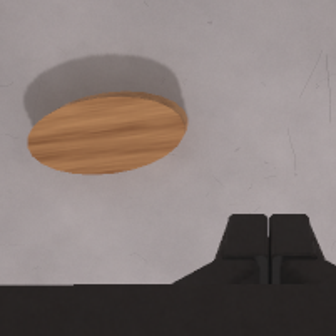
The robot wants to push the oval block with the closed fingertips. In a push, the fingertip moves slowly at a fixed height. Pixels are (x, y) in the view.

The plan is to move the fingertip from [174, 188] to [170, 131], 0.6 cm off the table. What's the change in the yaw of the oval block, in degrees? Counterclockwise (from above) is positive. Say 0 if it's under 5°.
30

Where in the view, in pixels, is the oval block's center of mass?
[109, 132]

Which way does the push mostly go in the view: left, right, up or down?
up
